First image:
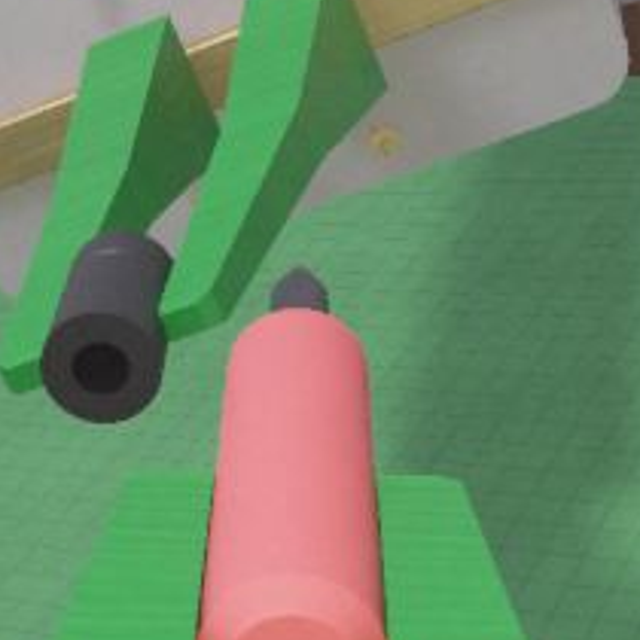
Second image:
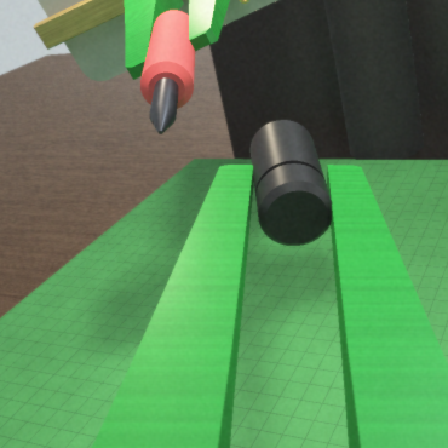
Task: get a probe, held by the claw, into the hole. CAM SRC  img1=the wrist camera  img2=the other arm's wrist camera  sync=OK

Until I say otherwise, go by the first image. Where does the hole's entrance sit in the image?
[101, 368]

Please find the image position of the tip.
[300, 268]

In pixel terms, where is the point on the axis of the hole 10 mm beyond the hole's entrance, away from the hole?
[90, 408]

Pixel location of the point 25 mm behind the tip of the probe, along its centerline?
[297, 367]

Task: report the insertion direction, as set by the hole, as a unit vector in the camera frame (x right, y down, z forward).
[-0.01, -0.44, 0.90]

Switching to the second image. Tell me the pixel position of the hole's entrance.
[282, 149]

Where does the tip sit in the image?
[160, 132]

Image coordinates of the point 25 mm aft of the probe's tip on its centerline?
[166, 88]

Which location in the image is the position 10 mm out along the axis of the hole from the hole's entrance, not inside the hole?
[277, 129]

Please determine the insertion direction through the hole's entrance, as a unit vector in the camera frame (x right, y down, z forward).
[0.11, 0.44, -0.89]

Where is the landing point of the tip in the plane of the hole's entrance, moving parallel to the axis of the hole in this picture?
[159, 139]

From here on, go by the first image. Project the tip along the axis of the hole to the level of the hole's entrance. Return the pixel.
[300, 257]

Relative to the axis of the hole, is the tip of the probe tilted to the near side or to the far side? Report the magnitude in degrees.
0.0°

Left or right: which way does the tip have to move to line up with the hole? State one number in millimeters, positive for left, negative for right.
19.2

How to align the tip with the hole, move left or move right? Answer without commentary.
left

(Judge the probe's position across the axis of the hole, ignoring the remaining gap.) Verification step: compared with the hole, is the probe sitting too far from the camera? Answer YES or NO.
NO
